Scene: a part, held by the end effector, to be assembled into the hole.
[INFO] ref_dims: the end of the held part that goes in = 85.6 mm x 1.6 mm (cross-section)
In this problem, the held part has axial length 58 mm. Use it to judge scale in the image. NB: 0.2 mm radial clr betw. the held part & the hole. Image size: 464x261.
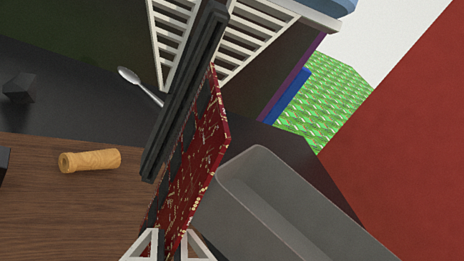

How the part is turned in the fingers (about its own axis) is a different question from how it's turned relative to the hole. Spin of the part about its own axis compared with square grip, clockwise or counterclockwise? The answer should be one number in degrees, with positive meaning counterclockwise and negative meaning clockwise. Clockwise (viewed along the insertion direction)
-19

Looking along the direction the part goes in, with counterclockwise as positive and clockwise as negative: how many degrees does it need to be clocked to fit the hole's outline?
-2°

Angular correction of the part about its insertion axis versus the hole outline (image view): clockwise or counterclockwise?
clockwise

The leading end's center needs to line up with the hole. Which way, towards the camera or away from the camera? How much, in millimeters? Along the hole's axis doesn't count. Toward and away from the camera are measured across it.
towards, 8.3 mm

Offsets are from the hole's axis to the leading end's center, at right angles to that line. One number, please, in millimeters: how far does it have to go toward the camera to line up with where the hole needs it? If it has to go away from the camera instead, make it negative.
+8.3 mm

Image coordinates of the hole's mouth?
(180, 109)

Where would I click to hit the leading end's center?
(172, 152)

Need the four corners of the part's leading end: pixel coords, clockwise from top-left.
(207, 66), (211, 67), (144, 223), (141, 222)

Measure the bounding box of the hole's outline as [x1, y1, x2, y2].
[147, 25, 220, 178]

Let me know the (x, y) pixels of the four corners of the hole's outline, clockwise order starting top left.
(216, 25), (220, 27), (151, 178), (147, 176)

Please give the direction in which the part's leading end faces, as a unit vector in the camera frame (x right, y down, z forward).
[0.00, -0.50, 0.86]

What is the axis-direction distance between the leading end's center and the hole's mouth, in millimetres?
25.8 mm

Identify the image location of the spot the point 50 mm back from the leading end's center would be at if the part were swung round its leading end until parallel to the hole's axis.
(172, 232)

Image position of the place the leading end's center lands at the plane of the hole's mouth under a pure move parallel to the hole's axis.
(173, 125)
